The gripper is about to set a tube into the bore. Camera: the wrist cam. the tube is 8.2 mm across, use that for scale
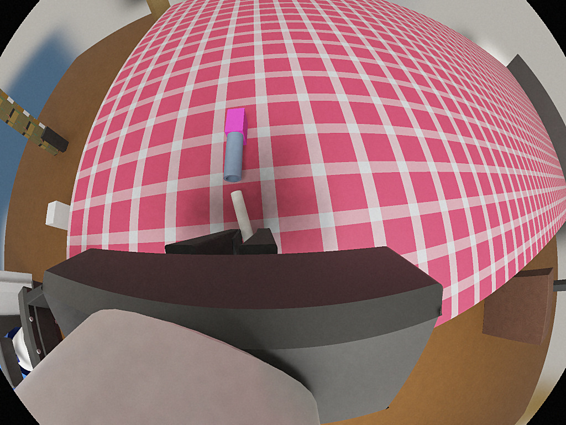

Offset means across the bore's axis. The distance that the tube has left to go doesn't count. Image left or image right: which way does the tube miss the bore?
Image right
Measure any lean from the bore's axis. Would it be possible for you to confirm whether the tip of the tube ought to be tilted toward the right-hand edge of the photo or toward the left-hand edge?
It ought to be tilted toward the right-hand edge.
